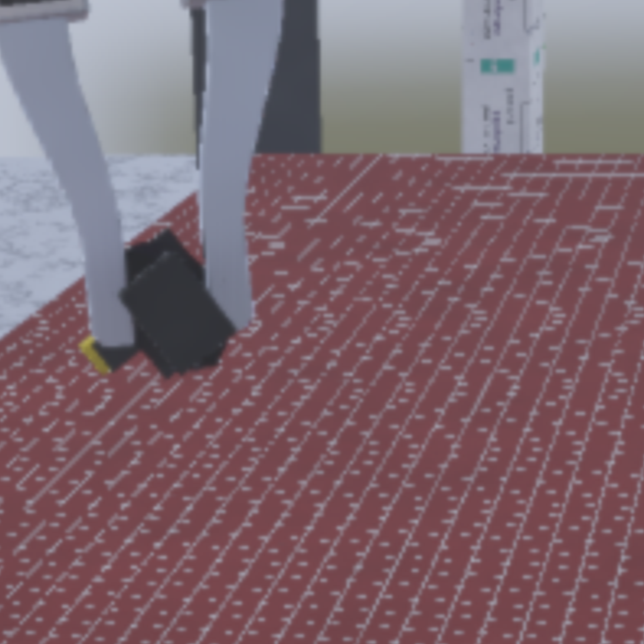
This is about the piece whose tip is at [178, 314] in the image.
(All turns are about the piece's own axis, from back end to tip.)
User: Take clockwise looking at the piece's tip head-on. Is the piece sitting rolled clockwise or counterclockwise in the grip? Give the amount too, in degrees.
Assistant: Counterclockwise, 31.9°
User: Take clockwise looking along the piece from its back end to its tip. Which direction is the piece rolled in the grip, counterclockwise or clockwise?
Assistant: Clockwise
